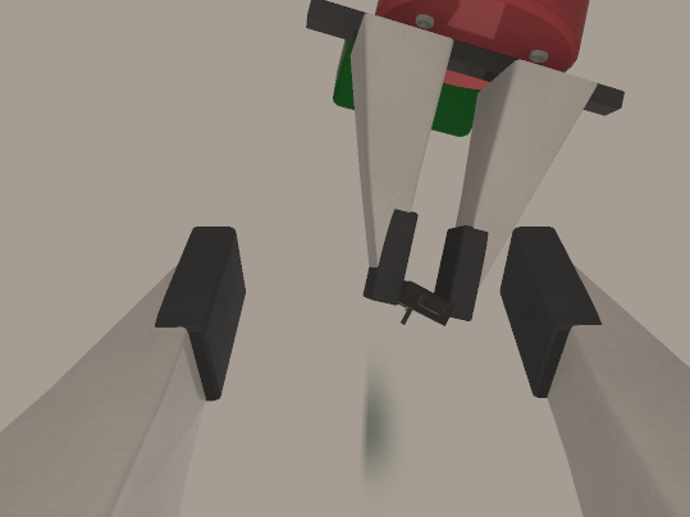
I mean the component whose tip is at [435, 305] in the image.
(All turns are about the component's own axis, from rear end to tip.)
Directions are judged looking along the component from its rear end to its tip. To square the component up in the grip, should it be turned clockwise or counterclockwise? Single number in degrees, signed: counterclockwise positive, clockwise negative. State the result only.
-15.3
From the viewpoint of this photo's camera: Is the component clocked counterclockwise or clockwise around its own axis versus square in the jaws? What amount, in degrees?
clockwise, 15.3 deg
